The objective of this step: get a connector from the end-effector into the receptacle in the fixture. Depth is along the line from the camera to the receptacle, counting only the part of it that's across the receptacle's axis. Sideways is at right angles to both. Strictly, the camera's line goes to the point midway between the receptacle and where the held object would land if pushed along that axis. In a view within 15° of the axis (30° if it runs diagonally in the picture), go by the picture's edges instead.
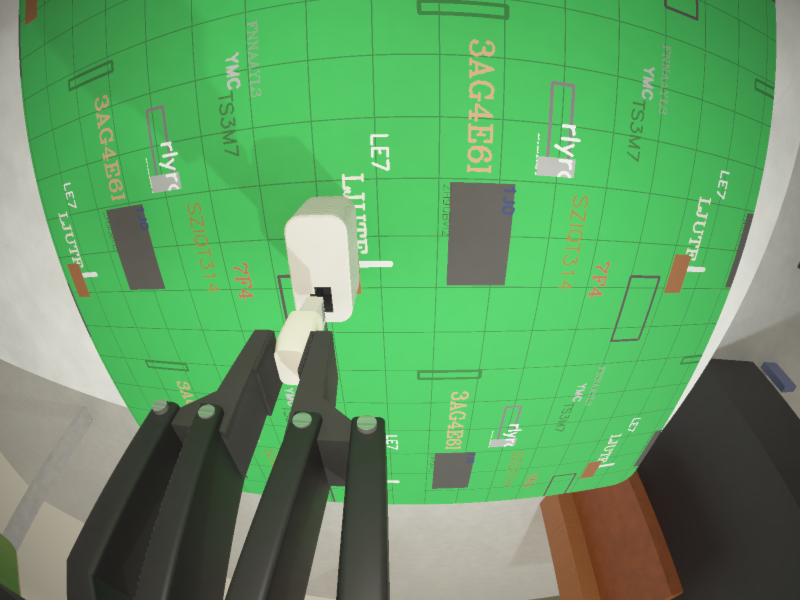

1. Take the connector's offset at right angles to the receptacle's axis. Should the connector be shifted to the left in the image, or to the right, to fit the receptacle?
It should be shifted to the right.
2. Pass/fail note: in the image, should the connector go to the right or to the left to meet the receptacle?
To the right
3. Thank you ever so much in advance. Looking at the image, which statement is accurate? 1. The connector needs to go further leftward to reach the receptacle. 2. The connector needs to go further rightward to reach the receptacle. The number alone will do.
2
